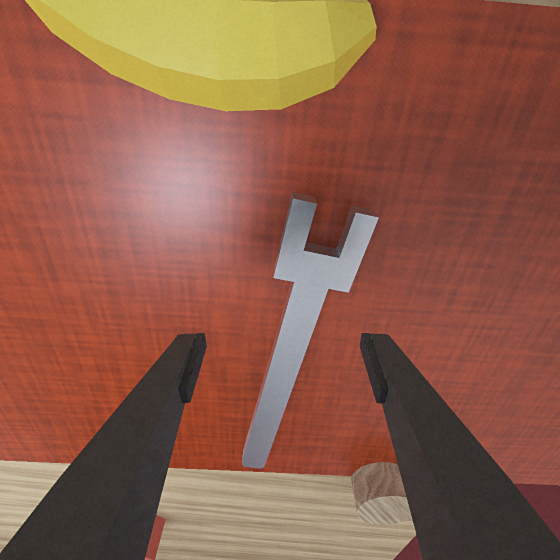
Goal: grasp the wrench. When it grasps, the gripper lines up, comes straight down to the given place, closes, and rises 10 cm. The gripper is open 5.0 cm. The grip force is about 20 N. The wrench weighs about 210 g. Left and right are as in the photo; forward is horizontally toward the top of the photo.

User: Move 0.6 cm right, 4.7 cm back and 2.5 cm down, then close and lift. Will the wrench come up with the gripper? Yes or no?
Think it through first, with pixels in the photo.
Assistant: Open fingertips: [243, 379] and [349, 379]
Their height above the table: 1.9 cm
Way in: clear.
Between the pads: nothing. They close 1.0 cm short of it.
Answer: No

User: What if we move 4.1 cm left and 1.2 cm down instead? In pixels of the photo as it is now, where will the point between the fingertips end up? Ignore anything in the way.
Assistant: [169, 317]

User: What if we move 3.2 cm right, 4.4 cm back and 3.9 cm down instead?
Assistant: [346, 353]
